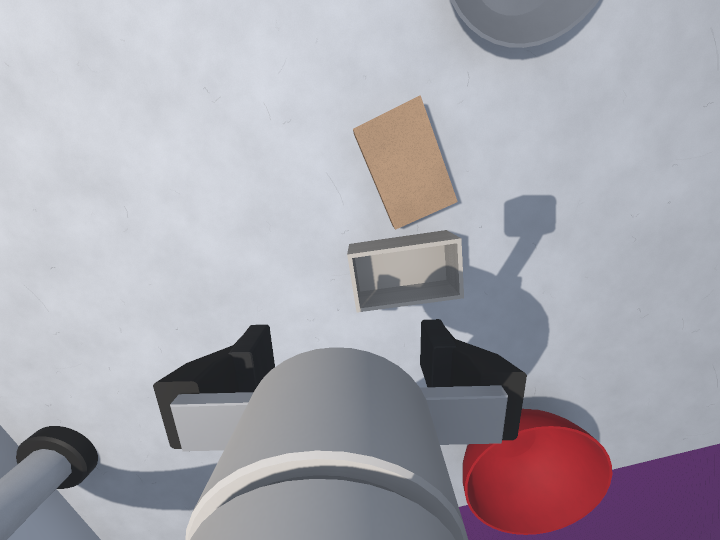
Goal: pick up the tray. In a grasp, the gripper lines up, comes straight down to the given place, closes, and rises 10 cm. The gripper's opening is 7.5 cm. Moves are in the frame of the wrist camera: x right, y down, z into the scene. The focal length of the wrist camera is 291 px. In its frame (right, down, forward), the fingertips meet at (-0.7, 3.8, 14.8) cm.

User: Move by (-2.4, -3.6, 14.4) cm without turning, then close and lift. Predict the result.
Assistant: It's held firmly, and lifts cleanly.

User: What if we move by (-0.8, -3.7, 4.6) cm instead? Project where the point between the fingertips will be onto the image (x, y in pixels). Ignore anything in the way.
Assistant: (337, 272)

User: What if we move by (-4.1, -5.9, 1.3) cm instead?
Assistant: (272, 232)

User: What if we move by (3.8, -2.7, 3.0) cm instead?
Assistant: (410, 288)

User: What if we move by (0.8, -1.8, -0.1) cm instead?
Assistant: (361, 310)

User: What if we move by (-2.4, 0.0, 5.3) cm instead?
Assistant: (315, 325)

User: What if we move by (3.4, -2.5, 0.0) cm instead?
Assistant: (413, 295)

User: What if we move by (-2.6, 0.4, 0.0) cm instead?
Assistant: (295, 353)

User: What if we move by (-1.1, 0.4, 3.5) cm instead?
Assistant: (331, 337)
